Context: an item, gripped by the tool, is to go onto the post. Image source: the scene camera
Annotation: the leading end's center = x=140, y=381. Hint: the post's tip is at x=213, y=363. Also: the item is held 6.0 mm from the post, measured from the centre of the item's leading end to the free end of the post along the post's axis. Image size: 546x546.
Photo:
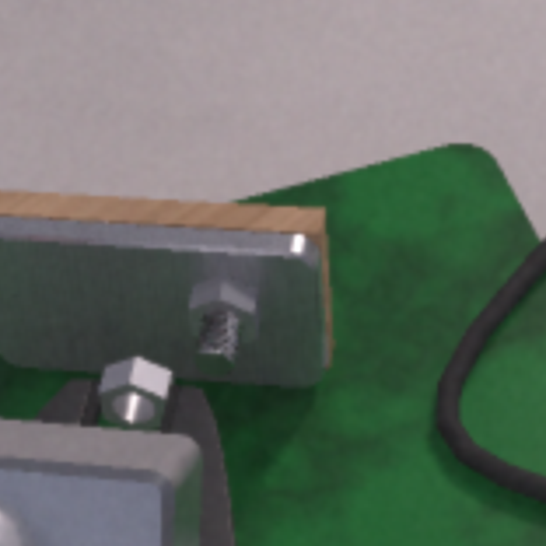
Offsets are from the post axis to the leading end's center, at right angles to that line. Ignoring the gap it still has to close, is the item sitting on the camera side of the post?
No
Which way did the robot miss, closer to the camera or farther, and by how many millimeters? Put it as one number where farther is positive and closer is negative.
+2.7 mm
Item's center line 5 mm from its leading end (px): x=135, y=401
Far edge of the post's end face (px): x=210, y=376
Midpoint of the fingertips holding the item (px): x=137, y=388
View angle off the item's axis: 51°
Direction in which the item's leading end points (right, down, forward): [0.18, -0.73, 0.66]
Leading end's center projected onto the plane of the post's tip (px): x=146, y=357
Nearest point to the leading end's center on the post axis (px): x=208, y=387
